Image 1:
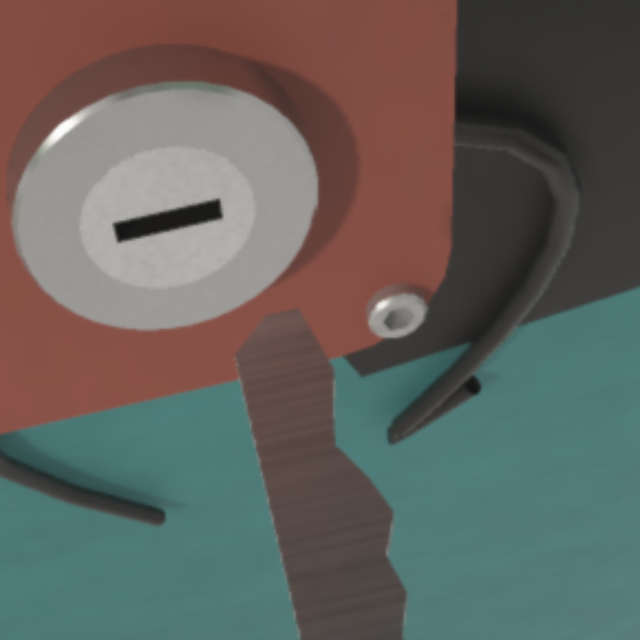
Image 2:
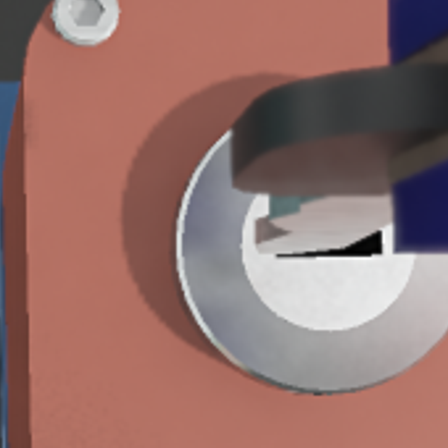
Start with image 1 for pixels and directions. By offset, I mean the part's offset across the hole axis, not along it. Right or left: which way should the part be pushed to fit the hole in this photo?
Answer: It should be pushed to the left.
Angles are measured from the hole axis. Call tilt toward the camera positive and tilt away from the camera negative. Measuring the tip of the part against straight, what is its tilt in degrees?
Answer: +2°
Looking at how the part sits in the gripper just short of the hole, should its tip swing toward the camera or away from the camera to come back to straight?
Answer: Its tip should swing 2° away from the camera.
